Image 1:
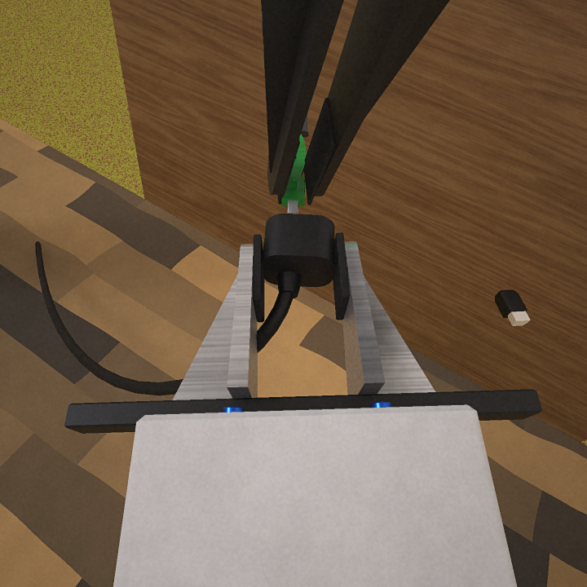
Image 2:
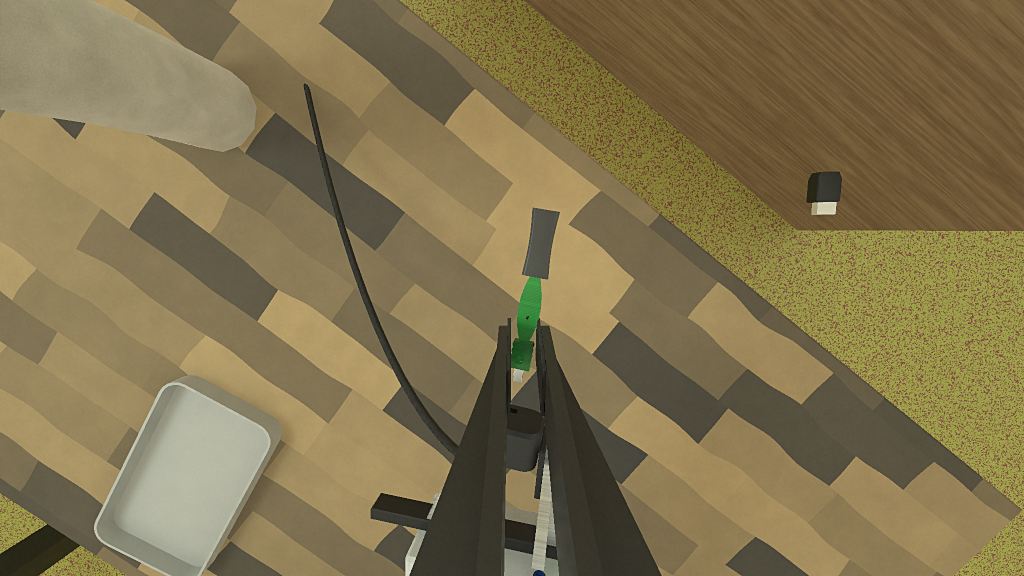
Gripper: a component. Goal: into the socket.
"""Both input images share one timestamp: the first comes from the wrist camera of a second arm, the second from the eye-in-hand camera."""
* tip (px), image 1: x=292, y=214
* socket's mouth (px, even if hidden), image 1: x=292, y=236
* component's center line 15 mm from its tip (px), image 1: x=294, y=184
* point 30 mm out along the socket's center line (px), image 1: x=296, y=169
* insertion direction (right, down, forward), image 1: [-0.05, 0.88, -0.47]
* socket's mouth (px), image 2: x=512, y=410
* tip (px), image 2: x=517, y=380
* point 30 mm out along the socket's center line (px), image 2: x=524, y=343
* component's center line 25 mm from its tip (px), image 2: x=527, y=322
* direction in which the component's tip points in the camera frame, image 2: [-0.15, 0.96, 0.23]
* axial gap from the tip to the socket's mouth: 11.6 mm
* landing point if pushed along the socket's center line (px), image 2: x=512, y=405
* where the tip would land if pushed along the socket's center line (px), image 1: x=290, y=241
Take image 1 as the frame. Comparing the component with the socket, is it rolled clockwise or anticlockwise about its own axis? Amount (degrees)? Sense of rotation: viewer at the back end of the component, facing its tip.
Hard to tell from this view: somewhere between 29° clockwise and 8° anticlockwise. I'd look again from closer, or from another side.
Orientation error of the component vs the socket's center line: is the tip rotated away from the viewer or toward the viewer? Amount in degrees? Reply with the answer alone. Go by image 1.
4° toward
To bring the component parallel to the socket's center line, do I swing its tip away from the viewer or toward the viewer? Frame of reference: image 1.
away
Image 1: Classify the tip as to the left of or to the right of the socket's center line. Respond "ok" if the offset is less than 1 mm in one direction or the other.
ok
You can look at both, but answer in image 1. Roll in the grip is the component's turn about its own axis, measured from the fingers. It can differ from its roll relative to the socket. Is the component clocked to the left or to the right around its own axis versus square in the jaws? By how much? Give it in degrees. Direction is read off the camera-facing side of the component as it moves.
Unclear from this view: probably between 16° left and 22° right. I'd look again from closer, or from another side.
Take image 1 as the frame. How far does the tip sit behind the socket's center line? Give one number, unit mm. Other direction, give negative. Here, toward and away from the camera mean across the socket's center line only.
3.4
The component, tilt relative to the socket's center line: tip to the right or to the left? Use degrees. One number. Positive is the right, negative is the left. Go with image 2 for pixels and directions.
1
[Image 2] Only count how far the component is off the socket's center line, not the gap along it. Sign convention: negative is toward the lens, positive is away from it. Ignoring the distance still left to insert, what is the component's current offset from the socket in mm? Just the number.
3.4
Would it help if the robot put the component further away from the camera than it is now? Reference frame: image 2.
No
